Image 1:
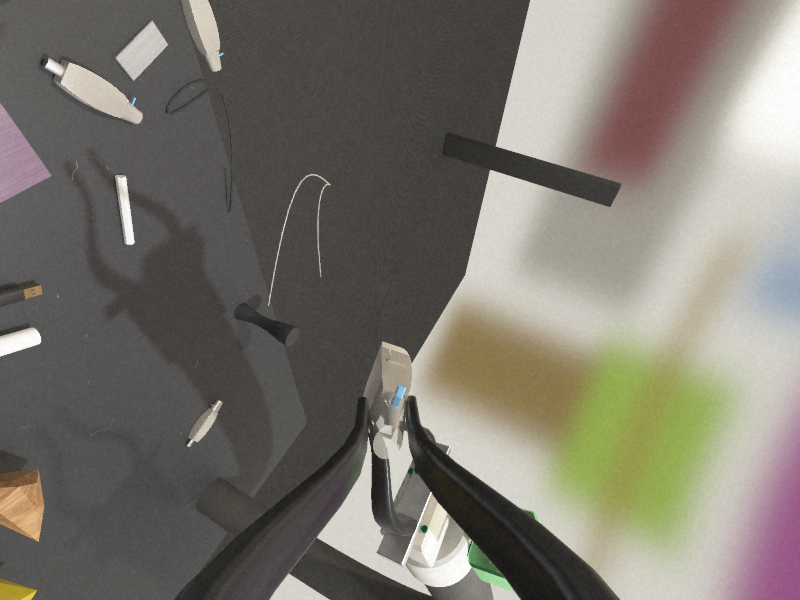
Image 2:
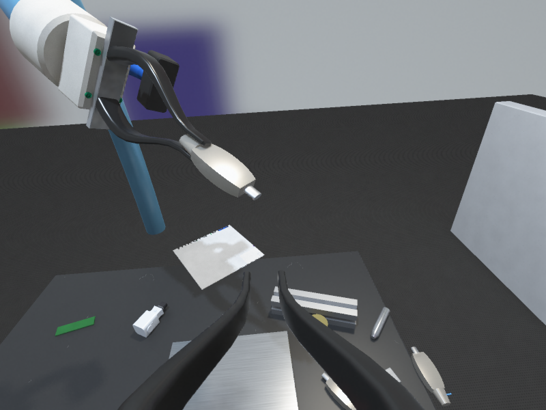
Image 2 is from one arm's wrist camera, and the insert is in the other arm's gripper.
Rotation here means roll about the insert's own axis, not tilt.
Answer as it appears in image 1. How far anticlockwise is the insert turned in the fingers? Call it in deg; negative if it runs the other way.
-21.0

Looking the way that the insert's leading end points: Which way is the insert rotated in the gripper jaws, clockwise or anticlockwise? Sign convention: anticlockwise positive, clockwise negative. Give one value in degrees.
-21.0
